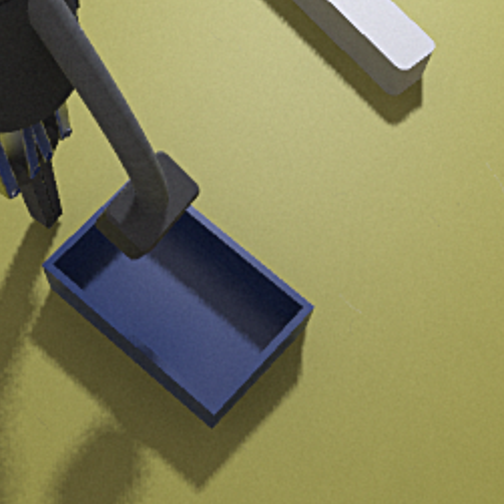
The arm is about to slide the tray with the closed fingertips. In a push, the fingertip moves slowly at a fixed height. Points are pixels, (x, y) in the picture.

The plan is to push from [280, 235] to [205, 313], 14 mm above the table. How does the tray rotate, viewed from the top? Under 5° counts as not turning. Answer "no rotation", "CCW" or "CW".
CW
